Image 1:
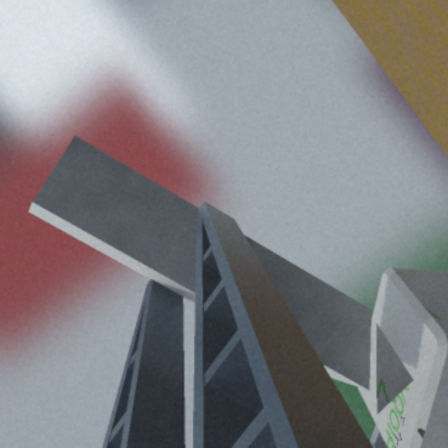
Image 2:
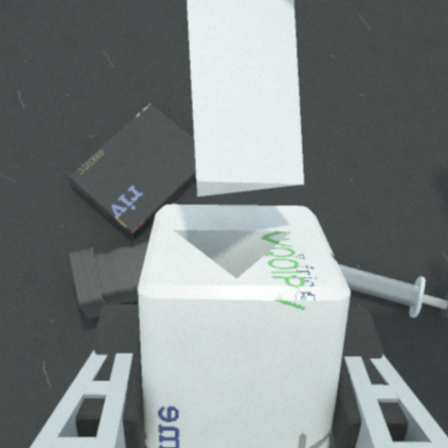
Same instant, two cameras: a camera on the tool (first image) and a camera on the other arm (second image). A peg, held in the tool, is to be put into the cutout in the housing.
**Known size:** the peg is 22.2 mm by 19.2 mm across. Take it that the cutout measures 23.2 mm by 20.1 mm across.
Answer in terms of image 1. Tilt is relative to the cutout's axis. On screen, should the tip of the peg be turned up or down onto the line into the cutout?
up

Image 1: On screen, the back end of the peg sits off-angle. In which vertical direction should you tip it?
Down

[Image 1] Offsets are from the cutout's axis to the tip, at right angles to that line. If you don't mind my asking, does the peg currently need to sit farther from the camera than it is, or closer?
farther

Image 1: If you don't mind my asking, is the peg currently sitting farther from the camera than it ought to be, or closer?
closer

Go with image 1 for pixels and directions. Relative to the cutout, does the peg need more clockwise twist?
No.

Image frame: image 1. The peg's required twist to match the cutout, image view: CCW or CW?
CCW

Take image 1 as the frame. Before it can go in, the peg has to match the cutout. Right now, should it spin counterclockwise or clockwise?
counterclockwise

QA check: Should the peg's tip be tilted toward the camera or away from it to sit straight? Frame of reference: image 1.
The tip should be tilted 13° toward the camera.

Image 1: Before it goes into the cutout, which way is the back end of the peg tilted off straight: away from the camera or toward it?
The back end is tilted 13° toward the camera.

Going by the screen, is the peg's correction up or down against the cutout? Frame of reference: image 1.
The correction is down on the screen.

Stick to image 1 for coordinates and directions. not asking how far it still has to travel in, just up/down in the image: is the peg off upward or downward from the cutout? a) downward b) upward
b

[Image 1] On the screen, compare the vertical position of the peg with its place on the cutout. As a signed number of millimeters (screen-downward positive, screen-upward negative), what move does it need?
+3.0 mm
